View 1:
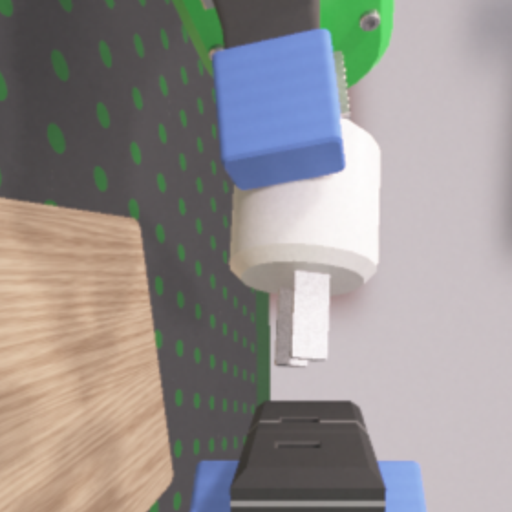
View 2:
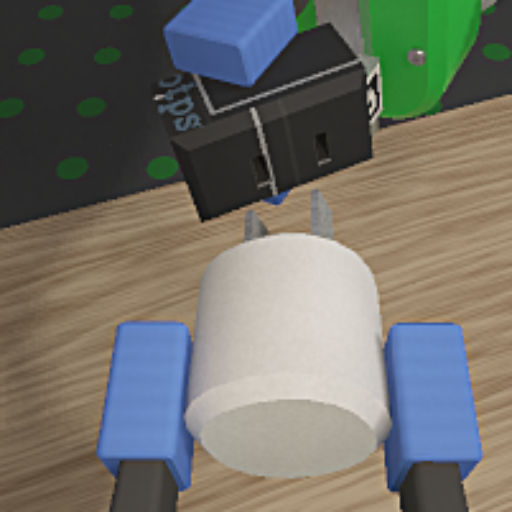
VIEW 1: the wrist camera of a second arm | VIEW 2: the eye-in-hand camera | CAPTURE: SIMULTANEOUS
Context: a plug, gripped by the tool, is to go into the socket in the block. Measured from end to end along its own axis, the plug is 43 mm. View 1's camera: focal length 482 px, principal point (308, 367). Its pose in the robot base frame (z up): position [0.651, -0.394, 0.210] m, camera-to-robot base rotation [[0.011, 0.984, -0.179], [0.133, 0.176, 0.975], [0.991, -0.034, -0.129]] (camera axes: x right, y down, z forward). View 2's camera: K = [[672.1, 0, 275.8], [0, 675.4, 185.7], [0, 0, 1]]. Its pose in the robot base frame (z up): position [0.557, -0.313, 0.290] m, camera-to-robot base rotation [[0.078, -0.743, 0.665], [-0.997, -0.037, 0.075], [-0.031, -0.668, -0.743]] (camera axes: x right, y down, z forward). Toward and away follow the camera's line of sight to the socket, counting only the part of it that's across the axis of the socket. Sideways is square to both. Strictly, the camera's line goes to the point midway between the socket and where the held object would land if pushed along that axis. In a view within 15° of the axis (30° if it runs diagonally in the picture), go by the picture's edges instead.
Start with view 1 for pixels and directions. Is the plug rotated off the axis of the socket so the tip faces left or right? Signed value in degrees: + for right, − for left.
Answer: -3
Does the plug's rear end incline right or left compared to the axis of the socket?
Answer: right
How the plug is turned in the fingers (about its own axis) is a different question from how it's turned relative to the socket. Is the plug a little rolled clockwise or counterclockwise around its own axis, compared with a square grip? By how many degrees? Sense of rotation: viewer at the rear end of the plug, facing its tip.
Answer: counterclockwise, 25°
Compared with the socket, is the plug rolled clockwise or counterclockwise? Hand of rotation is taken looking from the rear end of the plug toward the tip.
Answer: counterclockwise
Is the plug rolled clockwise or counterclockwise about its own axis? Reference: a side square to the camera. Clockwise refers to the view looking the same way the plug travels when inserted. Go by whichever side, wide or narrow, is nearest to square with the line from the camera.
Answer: counterclockwise
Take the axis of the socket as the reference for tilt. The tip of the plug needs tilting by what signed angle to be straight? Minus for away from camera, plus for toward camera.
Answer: -20°
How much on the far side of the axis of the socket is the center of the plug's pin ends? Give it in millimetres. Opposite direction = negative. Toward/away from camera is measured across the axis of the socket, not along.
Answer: 5.0
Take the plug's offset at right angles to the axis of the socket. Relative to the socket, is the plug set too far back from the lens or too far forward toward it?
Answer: Too far back from the lens, 5.0 mm.
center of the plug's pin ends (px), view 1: (298, 363)
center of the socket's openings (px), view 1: (298, 431)
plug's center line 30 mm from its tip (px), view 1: (305, 210)
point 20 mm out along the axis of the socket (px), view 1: (298, 323)
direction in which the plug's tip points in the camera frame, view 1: [-0.04, 0.99, -0.11]
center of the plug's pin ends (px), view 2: (288, 209)
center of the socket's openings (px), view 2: (292, 159)
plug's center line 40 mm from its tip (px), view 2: (288, 421)
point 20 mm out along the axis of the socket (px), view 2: (332, 232)
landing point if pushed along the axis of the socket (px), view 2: (268, 168)
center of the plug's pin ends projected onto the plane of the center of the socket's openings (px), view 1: (299, 421)
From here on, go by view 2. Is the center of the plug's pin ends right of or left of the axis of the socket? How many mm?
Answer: left, 4.9 mm
